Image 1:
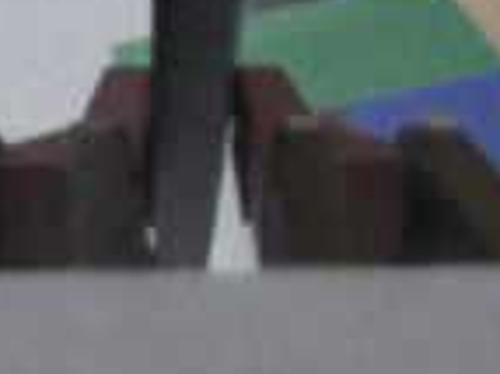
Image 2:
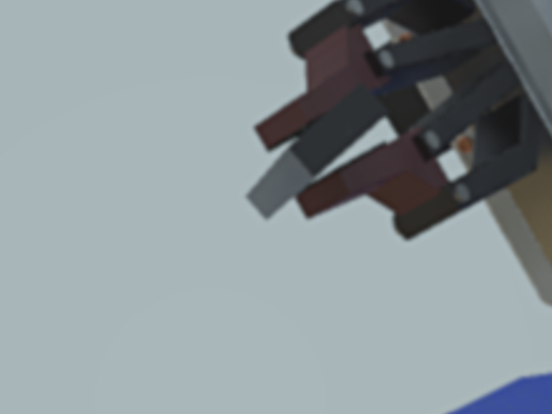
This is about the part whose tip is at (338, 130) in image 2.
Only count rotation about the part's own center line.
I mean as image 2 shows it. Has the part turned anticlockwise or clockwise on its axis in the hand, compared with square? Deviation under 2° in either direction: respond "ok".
Anticlockwise

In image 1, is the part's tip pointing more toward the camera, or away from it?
Away
